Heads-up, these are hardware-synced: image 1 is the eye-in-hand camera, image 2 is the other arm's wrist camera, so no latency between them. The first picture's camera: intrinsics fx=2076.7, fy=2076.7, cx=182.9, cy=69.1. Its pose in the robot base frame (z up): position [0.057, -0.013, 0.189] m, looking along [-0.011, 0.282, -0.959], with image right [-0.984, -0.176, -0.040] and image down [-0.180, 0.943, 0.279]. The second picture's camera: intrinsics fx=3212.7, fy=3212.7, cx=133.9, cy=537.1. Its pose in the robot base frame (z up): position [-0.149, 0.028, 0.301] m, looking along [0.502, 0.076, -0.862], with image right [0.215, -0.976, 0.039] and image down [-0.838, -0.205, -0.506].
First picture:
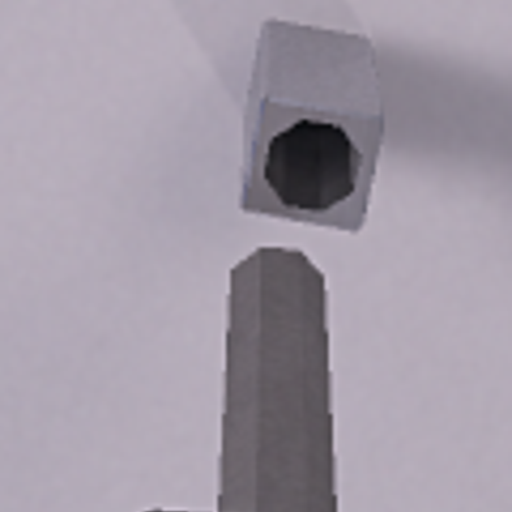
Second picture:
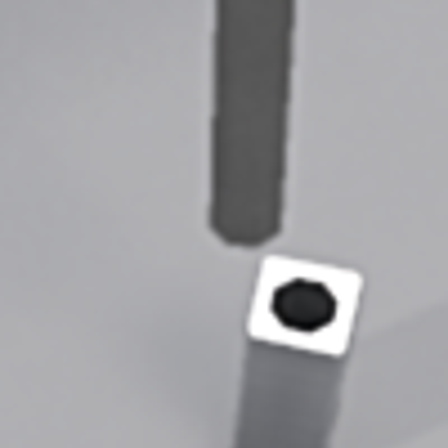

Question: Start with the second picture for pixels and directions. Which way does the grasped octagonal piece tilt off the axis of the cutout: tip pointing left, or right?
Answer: Right

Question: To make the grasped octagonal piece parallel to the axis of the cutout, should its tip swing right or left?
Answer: Left

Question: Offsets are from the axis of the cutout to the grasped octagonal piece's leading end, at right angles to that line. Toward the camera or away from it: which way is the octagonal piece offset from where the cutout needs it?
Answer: Away

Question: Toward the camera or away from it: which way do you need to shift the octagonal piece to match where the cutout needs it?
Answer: Toward
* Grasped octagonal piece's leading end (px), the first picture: [276, 290]
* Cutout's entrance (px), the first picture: [312, 166]
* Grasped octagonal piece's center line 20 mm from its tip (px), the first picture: [276, 411]
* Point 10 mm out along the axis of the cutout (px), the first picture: [314, 207]
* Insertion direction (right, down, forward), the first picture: [0.04, -0.28, 0.96]
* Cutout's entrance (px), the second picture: [304, 305]
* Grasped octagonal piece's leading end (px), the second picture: [246, 218]
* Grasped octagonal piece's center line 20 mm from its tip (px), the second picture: [251, 94]
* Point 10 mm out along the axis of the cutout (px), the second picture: [312, 249]
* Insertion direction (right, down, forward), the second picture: [-0.04, 0.51, 0.86]
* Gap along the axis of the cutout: 10.6 mm
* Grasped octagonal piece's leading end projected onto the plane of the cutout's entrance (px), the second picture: [239, 278]
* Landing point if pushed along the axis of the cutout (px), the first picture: [276, 242]

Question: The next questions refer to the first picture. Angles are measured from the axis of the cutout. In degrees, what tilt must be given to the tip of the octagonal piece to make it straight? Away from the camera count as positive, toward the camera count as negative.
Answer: +2.5°

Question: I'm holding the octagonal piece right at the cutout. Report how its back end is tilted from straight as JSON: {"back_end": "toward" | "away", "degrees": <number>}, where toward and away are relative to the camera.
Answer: {"back_end": "away", "degrees": 2.5}
